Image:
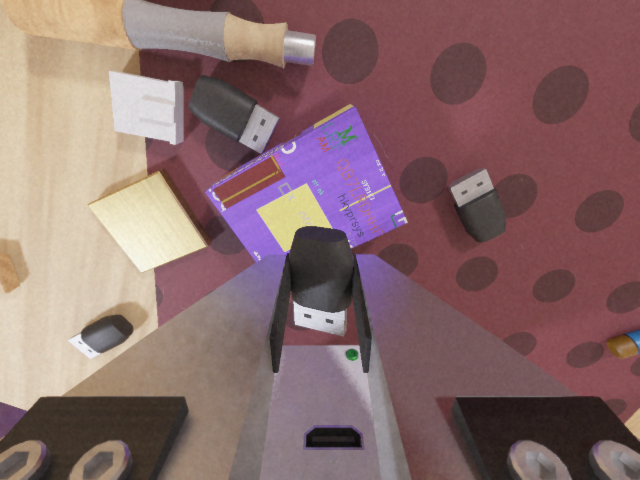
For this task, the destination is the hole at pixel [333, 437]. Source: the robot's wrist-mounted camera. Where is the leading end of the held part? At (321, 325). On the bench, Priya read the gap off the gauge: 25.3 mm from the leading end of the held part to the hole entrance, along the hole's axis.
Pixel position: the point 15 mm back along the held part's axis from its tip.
(321, 280)
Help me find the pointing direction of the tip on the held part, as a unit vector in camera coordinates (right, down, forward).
[0.01, 0.90, 0.43]
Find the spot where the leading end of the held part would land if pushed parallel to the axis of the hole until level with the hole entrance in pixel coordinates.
(321, 388)
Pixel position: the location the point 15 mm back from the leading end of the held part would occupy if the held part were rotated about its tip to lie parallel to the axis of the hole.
(321, 280)
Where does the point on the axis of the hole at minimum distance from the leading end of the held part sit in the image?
(335, 370)
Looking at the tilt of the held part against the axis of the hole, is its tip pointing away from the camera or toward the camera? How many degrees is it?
0°
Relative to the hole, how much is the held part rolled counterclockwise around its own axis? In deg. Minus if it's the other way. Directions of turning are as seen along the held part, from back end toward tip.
-20
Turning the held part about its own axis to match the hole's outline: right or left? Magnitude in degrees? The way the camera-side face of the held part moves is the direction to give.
20° right
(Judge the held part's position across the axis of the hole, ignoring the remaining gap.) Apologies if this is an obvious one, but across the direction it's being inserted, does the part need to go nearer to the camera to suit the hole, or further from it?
nearer
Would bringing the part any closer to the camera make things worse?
No
